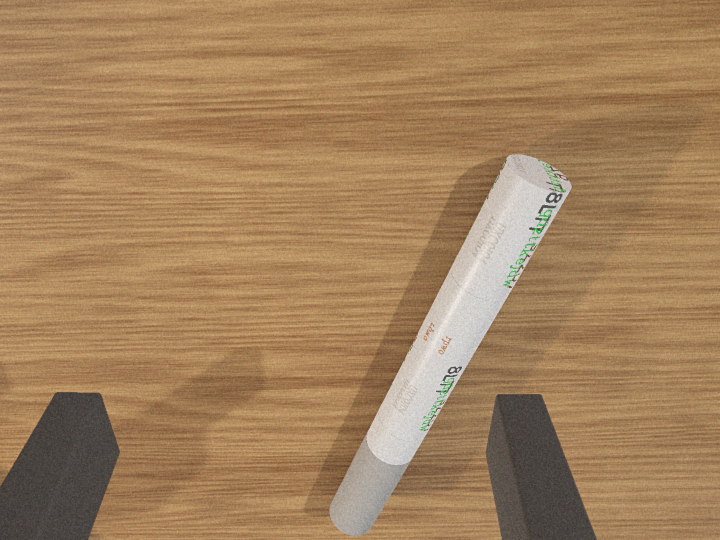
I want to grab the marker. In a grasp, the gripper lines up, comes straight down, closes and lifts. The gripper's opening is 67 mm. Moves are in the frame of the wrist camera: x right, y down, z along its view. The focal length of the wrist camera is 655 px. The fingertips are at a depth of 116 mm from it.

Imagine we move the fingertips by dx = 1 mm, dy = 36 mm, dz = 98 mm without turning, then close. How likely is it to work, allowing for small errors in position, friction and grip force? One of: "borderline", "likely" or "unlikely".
likely
